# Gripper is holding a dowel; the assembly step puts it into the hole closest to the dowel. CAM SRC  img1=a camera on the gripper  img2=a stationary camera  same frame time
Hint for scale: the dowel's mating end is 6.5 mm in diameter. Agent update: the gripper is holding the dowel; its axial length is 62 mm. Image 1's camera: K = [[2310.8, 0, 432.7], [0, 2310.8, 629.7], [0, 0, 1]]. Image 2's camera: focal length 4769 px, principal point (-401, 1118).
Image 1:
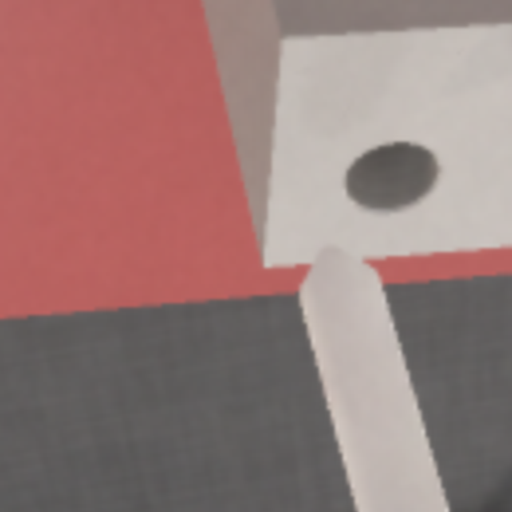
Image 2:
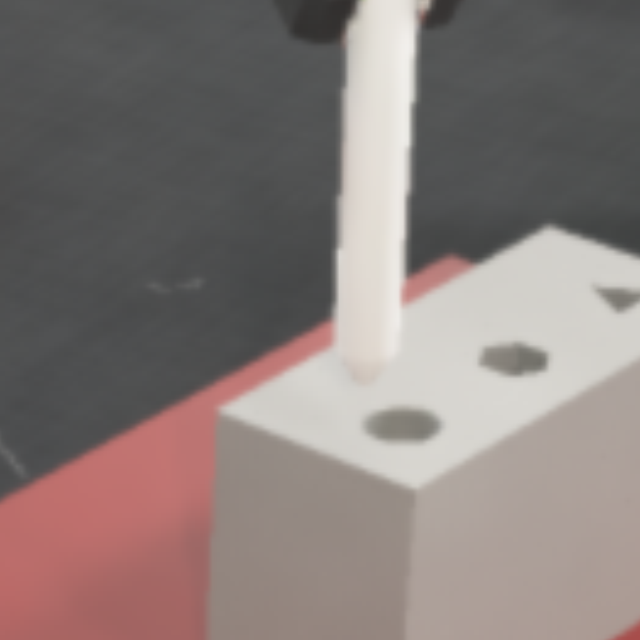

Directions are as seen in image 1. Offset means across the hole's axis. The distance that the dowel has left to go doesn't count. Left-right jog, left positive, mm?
-6.5 mm
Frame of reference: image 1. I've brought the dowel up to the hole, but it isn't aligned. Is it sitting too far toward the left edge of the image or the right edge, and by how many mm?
The left edge, 6.5 mm
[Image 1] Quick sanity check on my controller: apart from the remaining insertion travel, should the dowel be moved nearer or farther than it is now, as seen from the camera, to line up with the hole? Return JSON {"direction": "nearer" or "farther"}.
{"direction": "farther"}
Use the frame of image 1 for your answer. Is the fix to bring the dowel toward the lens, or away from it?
Away from the lens, 1.9 mm.
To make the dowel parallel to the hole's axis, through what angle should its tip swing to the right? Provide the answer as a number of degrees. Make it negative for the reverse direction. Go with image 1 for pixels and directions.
+1.5
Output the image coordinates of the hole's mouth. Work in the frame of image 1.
(392, 178)
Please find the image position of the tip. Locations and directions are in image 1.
(329, 252)
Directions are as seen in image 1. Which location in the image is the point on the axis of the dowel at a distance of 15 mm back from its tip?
(370, 396)
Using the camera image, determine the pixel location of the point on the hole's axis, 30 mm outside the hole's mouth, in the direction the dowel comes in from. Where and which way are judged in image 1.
(472, 471)
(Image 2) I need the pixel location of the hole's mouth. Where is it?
(401, 423)
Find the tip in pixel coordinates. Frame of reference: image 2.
(364, 382)
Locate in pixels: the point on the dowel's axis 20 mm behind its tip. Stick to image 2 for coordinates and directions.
(373, 199)
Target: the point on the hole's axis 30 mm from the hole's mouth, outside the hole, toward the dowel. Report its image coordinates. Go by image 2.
(420, 157)
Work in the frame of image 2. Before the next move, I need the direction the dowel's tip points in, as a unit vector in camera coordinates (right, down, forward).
[0.05, 0.83, 0.56]
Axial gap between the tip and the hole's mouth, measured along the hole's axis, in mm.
7.4 mm
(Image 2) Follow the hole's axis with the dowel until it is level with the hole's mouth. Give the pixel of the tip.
(360, 446)
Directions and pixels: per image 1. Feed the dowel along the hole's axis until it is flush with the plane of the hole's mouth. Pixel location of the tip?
(312, 184)
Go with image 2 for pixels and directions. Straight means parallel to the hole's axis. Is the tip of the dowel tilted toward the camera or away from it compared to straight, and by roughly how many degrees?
Toward the camera, 1.9°
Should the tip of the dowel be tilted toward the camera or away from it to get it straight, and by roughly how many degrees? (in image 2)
Away from the camera, 1.9°
